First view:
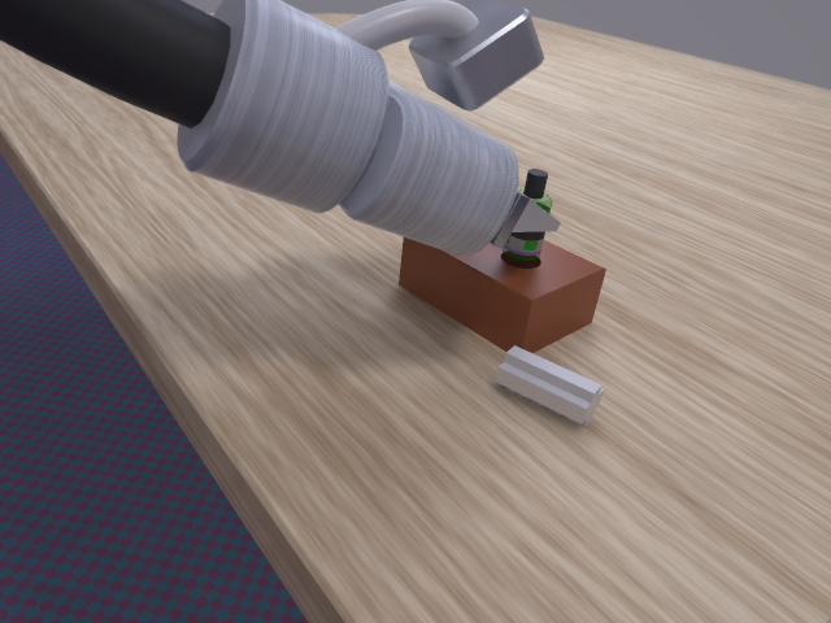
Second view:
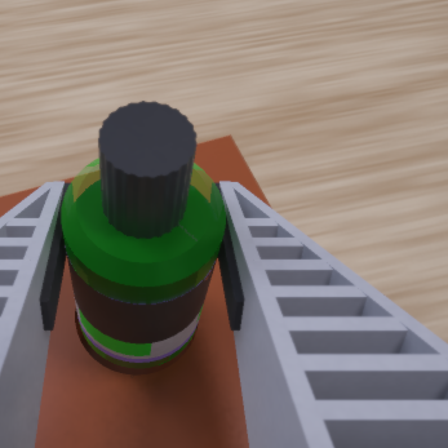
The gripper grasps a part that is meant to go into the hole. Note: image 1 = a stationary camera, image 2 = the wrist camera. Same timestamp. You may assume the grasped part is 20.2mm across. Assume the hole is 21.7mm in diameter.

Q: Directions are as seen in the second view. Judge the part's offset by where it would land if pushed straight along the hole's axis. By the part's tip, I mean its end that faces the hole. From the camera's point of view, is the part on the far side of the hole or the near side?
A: The near side
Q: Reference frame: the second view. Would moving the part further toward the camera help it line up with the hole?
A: No
